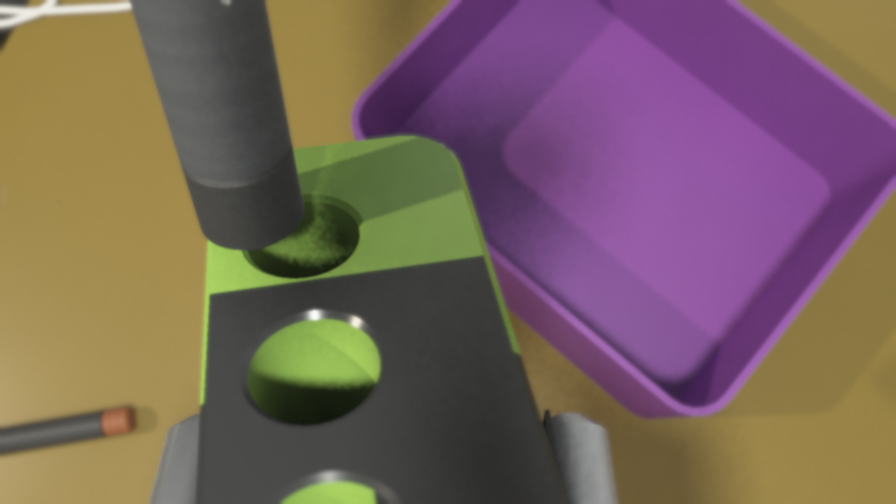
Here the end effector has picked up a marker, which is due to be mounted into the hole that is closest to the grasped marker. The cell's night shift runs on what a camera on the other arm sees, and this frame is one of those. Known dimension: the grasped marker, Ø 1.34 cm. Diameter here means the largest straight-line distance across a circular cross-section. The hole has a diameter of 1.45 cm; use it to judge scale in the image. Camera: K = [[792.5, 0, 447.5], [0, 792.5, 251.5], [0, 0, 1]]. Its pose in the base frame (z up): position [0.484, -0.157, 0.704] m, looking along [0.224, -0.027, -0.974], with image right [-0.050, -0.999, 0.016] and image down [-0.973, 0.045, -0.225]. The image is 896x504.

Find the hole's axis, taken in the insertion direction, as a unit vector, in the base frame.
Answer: [-0.54, 0.00, -0.84]
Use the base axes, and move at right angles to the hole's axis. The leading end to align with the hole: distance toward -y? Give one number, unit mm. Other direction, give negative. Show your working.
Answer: Move to the right ≈ 5.7 mm, along [0.20, -0.97, -0.13]
Move further from the camera ≈ -4.5 mm, along [0.82, 0.24, -0.53]
y: 5.7 × -0.97 + -4.5 × 0.24 = -6.6 mm
Final answer: 6.6
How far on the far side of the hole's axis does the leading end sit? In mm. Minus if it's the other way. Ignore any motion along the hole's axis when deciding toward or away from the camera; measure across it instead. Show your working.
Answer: Leading end at (253, 220), hole at (303, 234)
Gap along the axis ≈ 0.1 mm
Pushed straight in, it lands at (253, 221)
Its miss has a component of 22.6 px further from the camera
Scale that way ≈ 5.08 px/mm
Offset = 22.6 / 5.08 = 4.4 mm
Final answer: 4.4
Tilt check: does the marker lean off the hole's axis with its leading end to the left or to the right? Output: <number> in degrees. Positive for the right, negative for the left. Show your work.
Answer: Leading end at (253, 220)
30 mm back along its center line: (200, 6)
If it were straight, that would be at (200, 6)
The difference has a component of 0.0 px to the left
At about 9.86 px/mm, that's 0.0 / 9.86 = 0.0 mm
Its tail end leans asin(0.0 / 30) = 0° that way
Final answer: 0
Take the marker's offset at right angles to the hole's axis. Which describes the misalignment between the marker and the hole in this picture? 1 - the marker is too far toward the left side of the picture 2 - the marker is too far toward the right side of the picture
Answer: 1
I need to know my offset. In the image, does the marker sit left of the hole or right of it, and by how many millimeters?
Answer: Left of it, 5.7 mm
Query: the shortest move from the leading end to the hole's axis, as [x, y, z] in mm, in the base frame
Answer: [-2.5, -6.7, 1.6]
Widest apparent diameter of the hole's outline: 114 px
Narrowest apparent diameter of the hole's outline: 75 px
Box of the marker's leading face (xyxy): [209, 192, 297, 250]
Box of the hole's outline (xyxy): [246, 197, 359, 274]
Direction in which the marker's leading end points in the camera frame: [0.01, 0.72, 0.70]
